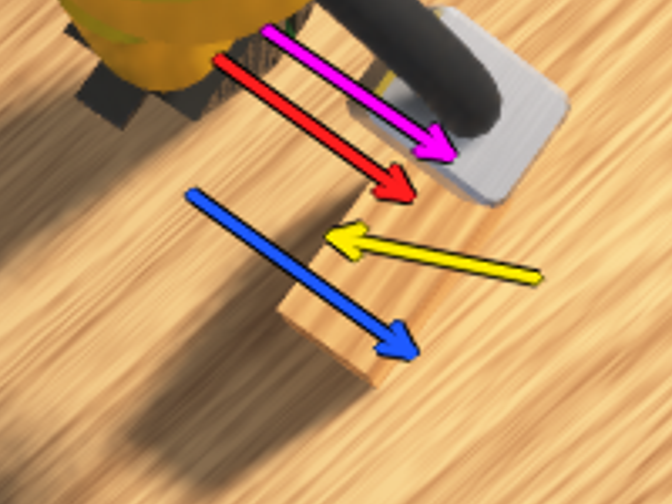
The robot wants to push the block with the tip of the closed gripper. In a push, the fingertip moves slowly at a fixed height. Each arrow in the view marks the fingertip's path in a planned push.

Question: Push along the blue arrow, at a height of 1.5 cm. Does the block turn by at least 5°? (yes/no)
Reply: yes
